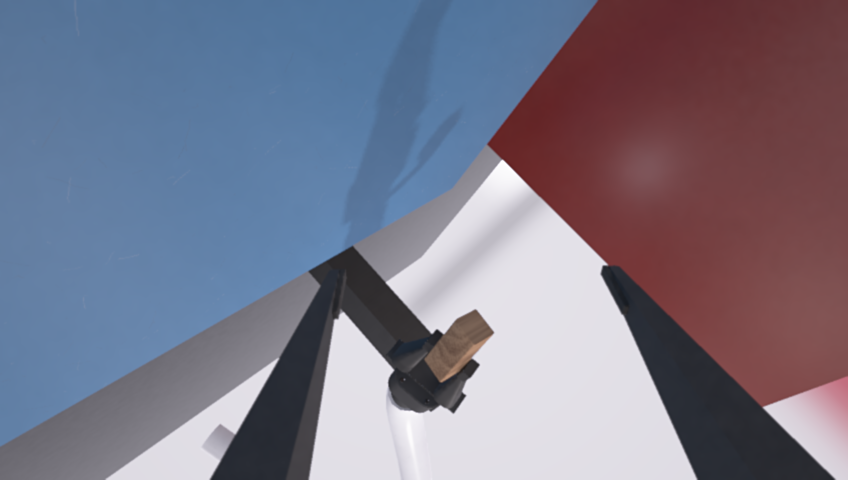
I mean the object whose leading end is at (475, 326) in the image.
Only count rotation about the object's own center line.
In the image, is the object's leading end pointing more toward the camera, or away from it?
Toward
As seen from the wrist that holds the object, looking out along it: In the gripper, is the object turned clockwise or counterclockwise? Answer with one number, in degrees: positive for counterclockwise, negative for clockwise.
19
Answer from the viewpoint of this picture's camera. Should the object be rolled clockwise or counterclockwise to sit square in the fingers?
Counterclockwise
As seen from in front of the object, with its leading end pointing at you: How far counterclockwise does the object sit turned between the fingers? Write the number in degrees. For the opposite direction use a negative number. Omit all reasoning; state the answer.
-19
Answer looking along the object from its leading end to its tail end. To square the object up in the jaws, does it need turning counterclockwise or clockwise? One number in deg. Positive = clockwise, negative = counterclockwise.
-19
